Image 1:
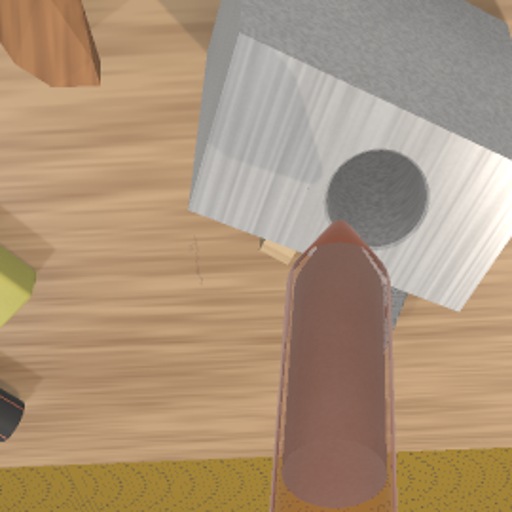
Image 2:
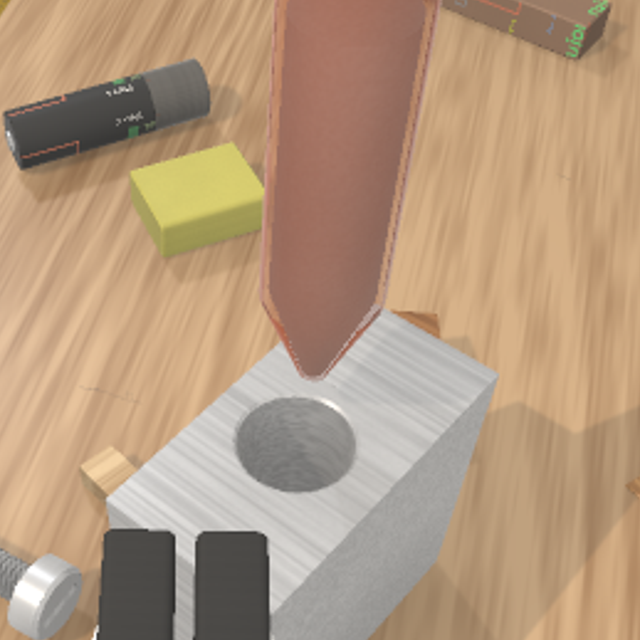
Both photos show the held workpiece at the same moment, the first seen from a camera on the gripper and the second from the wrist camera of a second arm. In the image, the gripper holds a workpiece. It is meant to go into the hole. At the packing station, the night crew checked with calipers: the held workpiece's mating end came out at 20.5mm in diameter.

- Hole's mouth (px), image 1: [376, 202]
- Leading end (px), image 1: [339, 231]
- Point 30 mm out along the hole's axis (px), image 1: [384, 294]
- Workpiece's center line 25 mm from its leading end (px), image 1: [338, 312]
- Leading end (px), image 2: [312, 370]
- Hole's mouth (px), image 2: [296, 441]
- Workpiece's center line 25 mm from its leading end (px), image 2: [325, 260]
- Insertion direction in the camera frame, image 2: [0.03, 0.55, 0.83]
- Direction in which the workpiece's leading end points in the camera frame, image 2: [0.02, 0.59, 0.81]
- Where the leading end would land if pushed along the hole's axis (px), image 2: [308, 407]
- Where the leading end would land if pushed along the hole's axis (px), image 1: [338, 202]

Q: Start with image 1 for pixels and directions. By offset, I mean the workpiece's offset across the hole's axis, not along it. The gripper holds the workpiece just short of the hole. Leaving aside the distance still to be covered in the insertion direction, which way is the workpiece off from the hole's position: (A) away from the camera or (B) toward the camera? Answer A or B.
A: B

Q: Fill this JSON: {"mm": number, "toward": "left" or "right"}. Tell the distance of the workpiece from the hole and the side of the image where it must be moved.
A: {"mm": 8.1, "toward": "right"}

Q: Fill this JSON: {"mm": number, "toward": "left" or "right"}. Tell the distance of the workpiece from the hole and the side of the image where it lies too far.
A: {"mm": 8.1, "toward": "left"}

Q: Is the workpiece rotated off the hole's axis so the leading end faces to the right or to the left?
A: Right

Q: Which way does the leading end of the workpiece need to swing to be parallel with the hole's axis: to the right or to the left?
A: Left
